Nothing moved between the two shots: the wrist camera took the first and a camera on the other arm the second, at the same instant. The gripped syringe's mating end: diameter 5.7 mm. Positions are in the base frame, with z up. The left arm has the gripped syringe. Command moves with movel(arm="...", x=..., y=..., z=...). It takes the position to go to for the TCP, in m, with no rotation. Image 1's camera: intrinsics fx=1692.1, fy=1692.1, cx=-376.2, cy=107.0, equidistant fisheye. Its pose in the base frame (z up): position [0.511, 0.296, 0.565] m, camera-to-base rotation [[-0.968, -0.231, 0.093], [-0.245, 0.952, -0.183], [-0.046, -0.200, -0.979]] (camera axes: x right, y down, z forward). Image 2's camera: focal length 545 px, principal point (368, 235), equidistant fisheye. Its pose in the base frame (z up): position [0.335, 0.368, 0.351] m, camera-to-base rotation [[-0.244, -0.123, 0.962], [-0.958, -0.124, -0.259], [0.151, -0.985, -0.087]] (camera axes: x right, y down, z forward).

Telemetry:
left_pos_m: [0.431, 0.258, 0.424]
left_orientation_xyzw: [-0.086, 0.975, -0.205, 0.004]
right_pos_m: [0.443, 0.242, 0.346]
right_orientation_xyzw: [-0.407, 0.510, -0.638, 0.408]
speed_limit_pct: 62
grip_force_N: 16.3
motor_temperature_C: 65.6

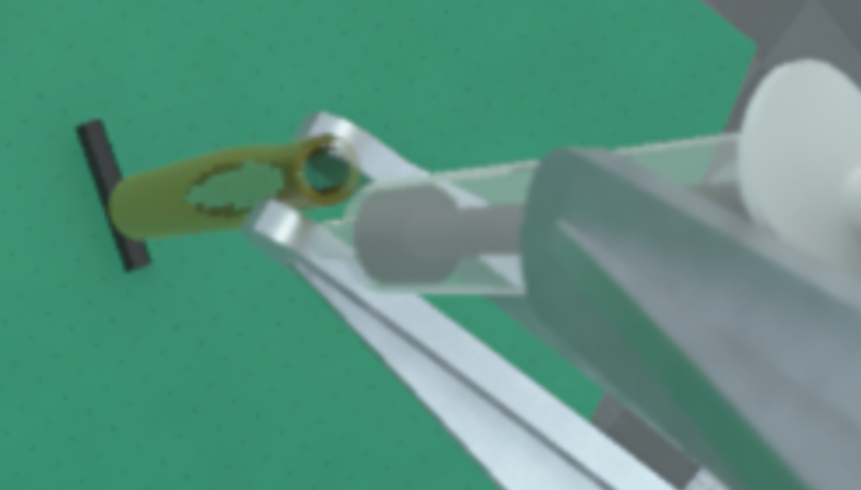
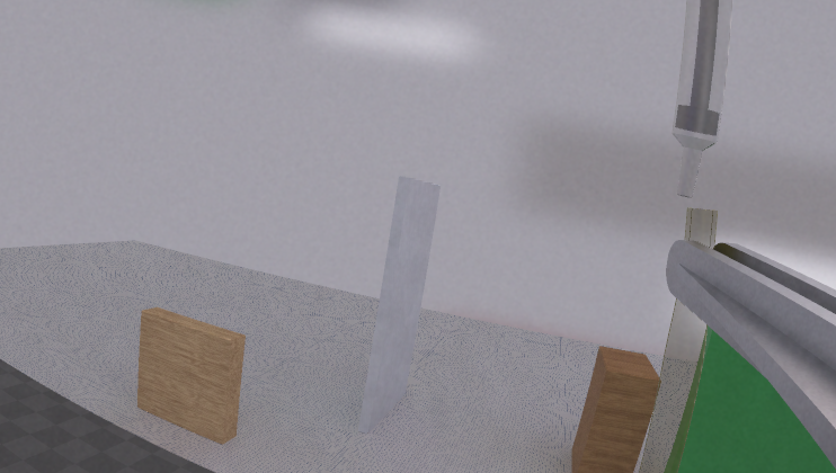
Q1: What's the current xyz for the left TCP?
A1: [0.431, 0.258, 0.424]

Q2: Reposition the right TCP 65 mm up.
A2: movel(arm="right", x=0.443, y=0.242, z=0.411)
